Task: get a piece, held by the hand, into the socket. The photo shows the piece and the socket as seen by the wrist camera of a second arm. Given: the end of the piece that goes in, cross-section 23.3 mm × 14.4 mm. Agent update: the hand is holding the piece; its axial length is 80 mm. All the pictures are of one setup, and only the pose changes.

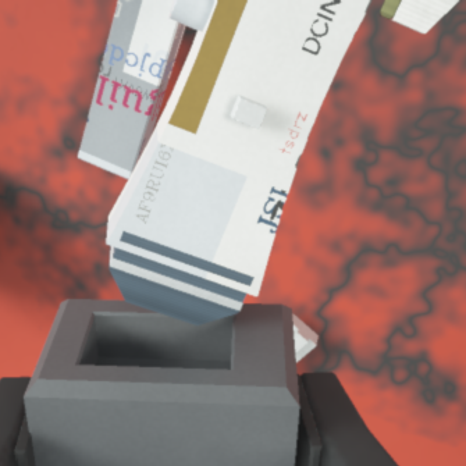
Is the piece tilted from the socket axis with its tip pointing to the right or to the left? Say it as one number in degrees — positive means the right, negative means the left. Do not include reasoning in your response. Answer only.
-22
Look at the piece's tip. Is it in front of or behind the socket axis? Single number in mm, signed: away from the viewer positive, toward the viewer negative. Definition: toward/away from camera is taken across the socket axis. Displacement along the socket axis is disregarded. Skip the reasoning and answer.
+5.1
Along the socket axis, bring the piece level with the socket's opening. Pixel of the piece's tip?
(161, 323)
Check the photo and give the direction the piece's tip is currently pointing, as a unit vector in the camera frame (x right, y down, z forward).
[-0.36, 0.82, 0.44]

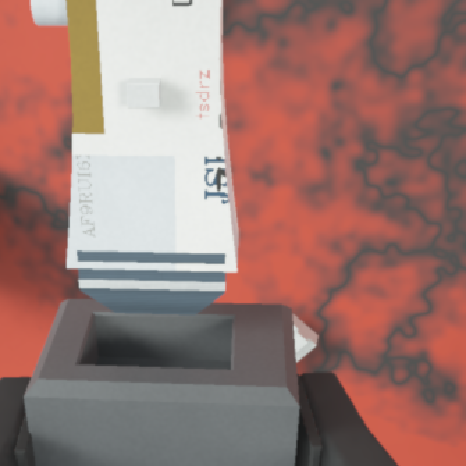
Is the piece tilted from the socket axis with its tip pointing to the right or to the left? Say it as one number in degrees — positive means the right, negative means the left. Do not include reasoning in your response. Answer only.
0
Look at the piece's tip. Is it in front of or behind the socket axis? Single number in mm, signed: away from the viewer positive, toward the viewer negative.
0.0
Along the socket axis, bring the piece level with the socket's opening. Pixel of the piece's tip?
(158, 338)
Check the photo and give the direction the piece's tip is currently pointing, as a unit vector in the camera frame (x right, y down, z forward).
[0.02, 0.82, 0.57]
